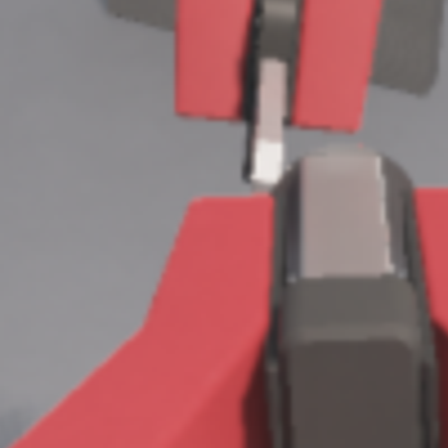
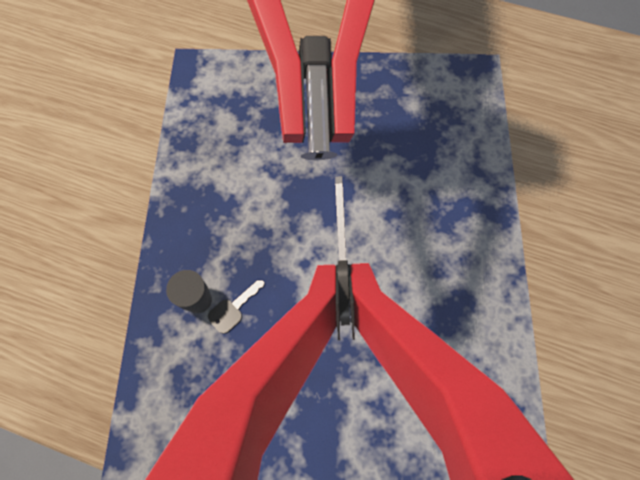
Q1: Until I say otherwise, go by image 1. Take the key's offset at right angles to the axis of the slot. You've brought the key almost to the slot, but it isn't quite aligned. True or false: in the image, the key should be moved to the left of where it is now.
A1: False
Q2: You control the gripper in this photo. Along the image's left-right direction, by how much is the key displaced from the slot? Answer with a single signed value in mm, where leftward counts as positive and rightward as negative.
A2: +7 mm
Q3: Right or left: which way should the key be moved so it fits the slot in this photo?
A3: right
